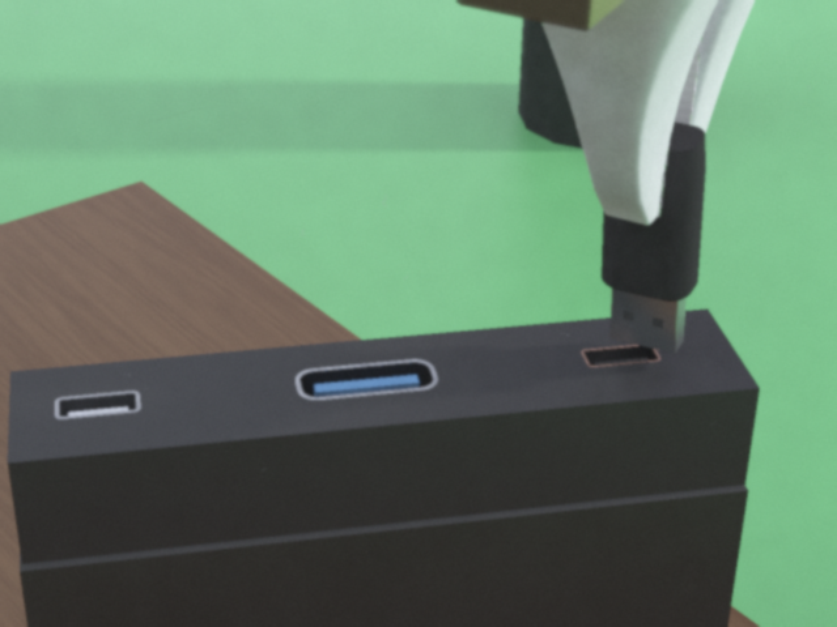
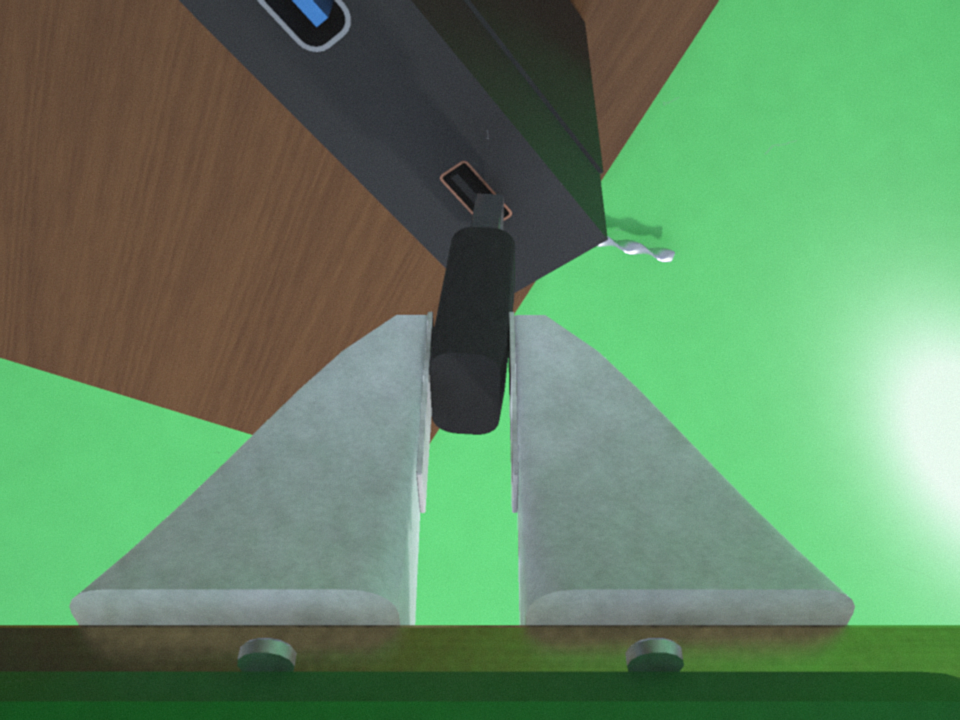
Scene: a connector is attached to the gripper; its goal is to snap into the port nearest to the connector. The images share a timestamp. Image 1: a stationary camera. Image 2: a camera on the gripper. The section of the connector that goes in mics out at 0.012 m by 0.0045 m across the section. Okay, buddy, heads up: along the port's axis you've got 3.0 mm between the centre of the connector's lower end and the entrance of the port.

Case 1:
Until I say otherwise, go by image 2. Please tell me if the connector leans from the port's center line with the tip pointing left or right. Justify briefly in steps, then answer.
Tip at [489, 224]
30 mm back along its center line: [472, 344]
If it were straight, that would be at [484, 349]
The difference has a component of 12.5 px left
At about 7.12 px/mm, that's 12.5 / 7.12 = 1.8 mm
Its back end leans asin(1.8 / 30) = 3° that way, so its tip points right
Final answer: right
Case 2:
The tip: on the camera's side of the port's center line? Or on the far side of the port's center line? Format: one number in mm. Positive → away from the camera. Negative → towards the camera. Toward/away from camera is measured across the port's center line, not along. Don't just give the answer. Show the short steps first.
Image 2: tip at [489, 224], port at [476, 195]
Image 1: tip at [646, 340], port at [620, 355]
Let g be the gap along the axis, d the offset away from image 2's camera, and s the offset to the right in image 2
s ≈ 2.5 mm
In image 2 it looks 4.5 mm out along the axis: 0.55 g + 0.83 d - 0.01 s = 4.5
In image 1 it looks 3.1 mm out along the axis: 0.84 g - 0.19 d + 0.5 s = 3.1
Solving: g = 3.0 mm, d = 3.5 mm
Final answer: +3.5
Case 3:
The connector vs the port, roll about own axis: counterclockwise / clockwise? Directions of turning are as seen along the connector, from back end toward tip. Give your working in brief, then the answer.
Across its tip, its midline runs from [476, 224] to [503, 225]
Matched to the port, that would run from [479, 231] to [500, 218]
So it's rolled about 38° clockwise
Final answer: clockwise
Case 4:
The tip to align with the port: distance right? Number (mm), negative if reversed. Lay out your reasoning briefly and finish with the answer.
Tip at [489, 224], port at [476, 195]
Gap along the axis ≈ 3.0 mm
Pushed straight in, it lands at [490, 214]
Its miss has a component of 14.8 px right
Scale that way ≈ 6.02 px/mm
Offset = 14.8 / 6.02 = 2.5 mm
Final answer: -2.5
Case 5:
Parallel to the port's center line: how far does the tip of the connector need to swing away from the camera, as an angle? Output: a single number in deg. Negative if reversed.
-1
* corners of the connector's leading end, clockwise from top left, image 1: [618, 325], [683, 341], [675, 354], [609, 338]
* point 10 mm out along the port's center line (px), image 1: [625, 306]
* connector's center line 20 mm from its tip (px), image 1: [651, 241]
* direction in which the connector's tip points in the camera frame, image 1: [0.03, 0.83, 0.55]
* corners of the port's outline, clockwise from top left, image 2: [440, 177], [464, 161], [511, 213], [487, 228]
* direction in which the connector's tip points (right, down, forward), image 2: [0.08, -0.67, 0.74]
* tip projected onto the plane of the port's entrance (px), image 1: [644, 354]
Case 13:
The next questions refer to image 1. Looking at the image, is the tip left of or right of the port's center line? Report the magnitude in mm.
right, 4.1 mm
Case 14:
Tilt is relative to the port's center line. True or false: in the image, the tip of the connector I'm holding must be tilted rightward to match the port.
False
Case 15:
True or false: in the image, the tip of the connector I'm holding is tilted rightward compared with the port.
True
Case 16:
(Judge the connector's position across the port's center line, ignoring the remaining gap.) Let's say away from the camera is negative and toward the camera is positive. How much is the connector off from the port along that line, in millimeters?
-1.1 mm
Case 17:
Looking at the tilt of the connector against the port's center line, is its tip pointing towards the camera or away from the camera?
away
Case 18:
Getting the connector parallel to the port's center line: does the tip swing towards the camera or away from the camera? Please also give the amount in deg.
towards, 3°
